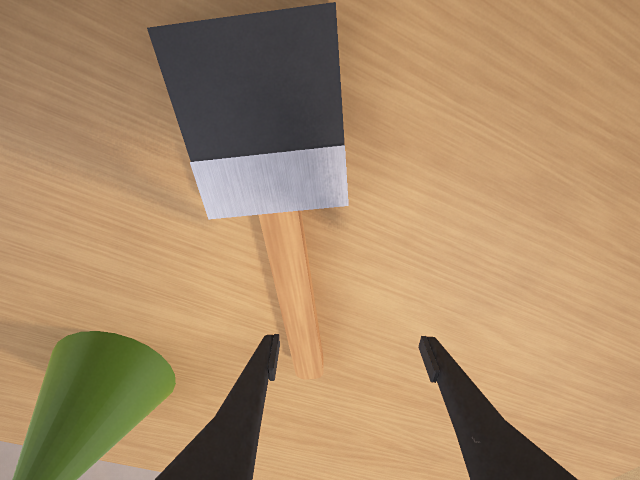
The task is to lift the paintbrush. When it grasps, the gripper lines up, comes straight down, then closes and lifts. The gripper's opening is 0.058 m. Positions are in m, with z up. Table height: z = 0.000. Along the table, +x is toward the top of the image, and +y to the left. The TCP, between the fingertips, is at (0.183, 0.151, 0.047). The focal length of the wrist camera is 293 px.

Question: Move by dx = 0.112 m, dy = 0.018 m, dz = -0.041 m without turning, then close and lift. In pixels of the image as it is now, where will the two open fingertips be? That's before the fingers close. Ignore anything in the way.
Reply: (218, 19) and (386, 22)

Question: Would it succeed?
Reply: No.
